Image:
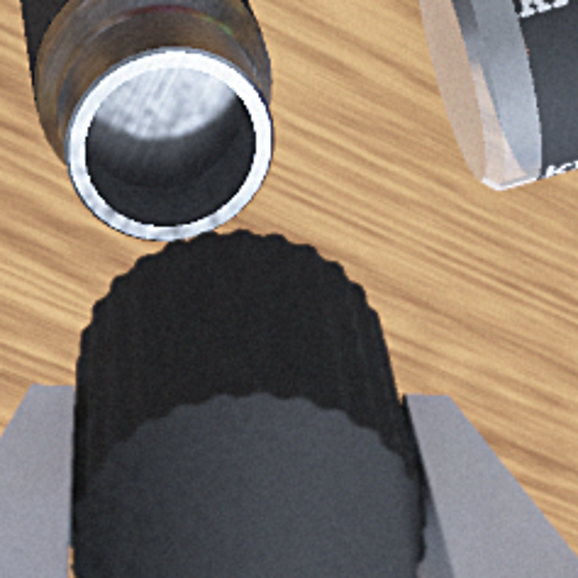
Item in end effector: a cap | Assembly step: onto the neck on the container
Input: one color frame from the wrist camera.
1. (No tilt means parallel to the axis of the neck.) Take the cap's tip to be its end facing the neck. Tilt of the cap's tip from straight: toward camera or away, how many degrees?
Away, 2°

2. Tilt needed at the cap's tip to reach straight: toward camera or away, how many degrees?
Toward, 2°

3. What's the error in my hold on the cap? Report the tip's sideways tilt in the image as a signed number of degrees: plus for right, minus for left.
5°

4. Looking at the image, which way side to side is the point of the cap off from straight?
Right
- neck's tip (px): (170, 148)
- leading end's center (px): (231, 368)
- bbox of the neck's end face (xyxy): [69, 52, 270, 239]
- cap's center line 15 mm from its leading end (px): (240, 467)
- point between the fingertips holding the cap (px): (235, 426)
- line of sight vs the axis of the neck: 25°
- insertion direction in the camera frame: [-0.08, -0.54, 0.84]
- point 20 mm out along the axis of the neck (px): (195, 237)
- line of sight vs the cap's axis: 30°
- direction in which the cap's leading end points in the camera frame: [0.02, -0.53, 0.85]
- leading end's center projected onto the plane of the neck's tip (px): (170, 150)
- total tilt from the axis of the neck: 6°
